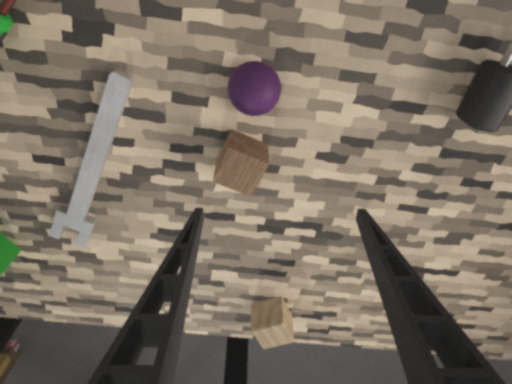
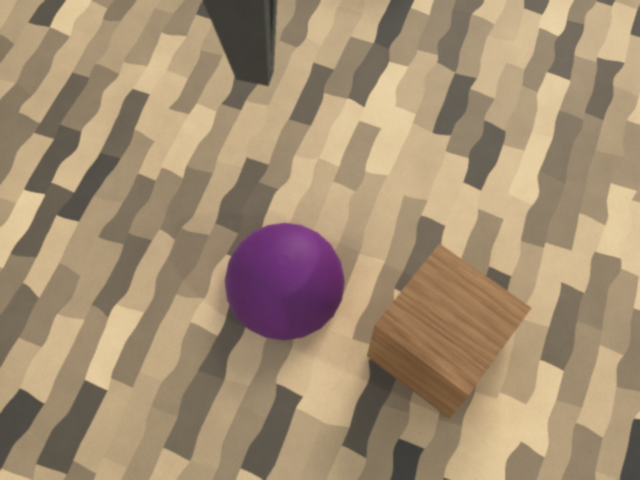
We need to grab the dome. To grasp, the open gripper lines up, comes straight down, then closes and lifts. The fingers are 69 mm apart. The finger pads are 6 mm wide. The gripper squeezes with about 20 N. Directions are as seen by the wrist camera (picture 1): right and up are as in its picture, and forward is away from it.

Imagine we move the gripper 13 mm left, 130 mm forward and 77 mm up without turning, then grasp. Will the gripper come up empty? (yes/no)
yes

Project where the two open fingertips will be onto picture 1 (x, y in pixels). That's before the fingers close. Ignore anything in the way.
(211, 109) and (295, 110)

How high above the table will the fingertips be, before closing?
14 mm
